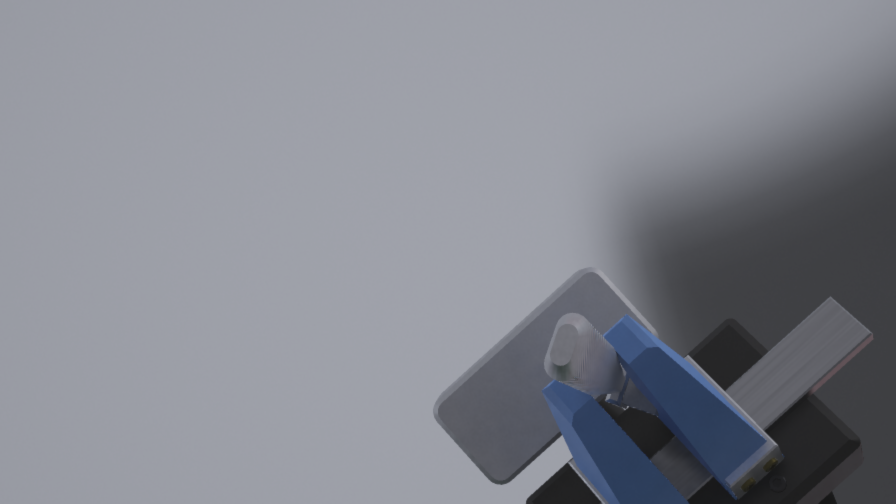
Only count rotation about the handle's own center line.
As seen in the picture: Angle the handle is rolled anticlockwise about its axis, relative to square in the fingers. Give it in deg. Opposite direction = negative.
29
